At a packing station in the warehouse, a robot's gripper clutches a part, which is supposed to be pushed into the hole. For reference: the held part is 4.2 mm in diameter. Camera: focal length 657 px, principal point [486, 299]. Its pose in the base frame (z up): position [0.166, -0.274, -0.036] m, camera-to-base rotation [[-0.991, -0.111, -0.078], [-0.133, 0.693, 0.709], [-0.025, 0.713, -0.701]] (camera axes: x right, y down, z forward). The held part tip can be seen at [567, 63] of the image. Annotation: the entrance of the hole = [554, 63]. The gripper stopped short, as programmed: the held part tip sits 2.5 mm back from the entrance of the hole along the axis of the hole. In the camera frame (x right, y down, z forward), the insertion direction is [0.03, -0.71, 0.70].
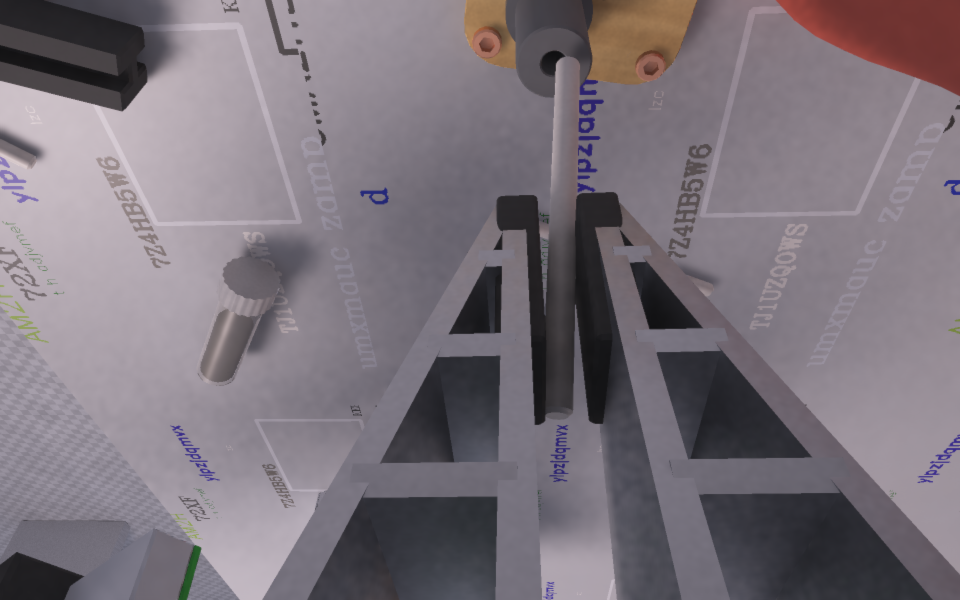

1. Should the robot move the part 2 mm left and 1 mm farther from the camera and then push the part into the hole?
Not yet. Tilt the part's tail end 6° right and 15° closer to the camera, pivoting on its tip. Then make that move, and slide it straight in.
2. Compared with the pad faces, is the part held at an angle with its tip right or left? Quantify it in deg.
right, 4°
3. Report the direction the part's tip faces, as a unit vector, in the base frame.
[-0.02, -0.29, -0.96]
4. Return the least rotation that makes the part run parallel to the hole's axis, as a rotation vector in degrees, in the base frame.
[17, -1, 0]
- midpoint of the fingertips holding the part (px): [555, 238]
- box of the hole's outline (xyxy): [541, 51, 566, 75]
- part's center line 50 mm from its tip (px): [560, 317]
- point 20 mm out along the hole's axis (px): [559, 121]
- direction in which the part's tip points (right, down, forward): [0.08, -0.88, 0.47]
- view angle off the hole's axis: 26°
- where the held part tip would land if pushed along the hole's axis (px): [567, 57]
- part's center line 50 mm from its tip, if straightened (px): [593, 251]
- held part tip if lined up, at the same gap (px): [554, 70]
